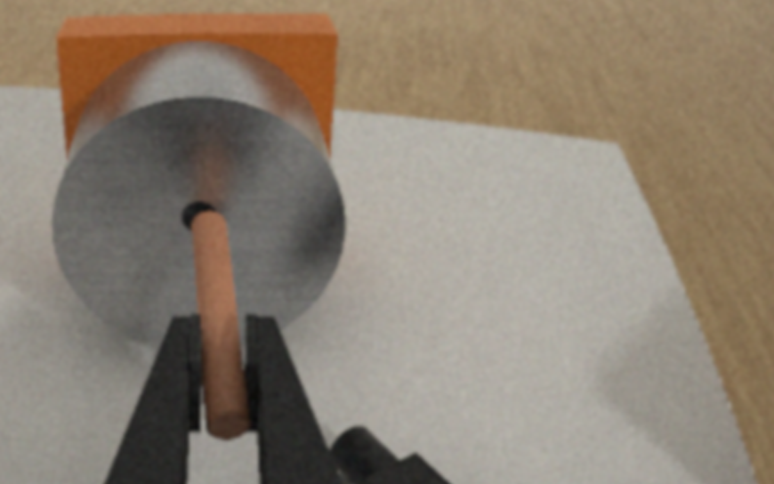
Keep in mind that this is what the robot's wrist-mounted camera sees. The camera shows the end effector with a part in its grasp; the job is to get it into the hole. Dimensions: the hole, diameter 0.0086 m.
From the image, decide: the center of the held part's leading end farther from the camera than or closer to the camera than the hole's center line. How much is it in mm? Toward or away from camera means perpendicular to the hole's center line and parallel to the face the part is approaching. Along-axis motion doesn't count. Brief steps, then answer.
Tip at (208, 224), hole at (198, 216)
Gap along the axis ≈ 1.8 mm
Pushed straight in, it lands at (208, 220)
Its miss has a component of 3.9 px farther from the camera
Scale that way ≈ 3.64 px/mm
Offset = 3.9 / 3.64 = 1.1 mm
Answer: Farther, 1.1 mm
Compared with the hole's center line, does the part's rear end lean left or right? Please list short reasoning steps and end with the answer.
Tip at (208, 224)
50 mm back along its center line: (223, 374)
If it were straight, that would be at (212, 355)
The difference has a component of 10.4 px right
At about 5.25 px/mm, that's 10.4 / 5.25 = 2.0 mm
Its rear end leans asin(2.0 / 50) = 2° that way, so its tip points left
Answer: Right
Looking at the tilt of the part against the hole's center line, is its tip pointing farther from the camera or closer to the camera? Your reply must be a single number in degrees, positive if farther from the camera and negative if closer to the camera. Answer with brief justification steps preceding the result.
Tip at (208, 224)
50 mm back along its center line: (223, 374)
If it were straight, that would be at (212, 355)
The difference has a component of 20.4 px farther from the camera
At about 4.05 px/mm, that's 20.4 / 4.05 = 5.0 mm
Its rear end leans asin(5.0 / 50) = 6° that way, so its tip points closer to the camera
Answer: -6
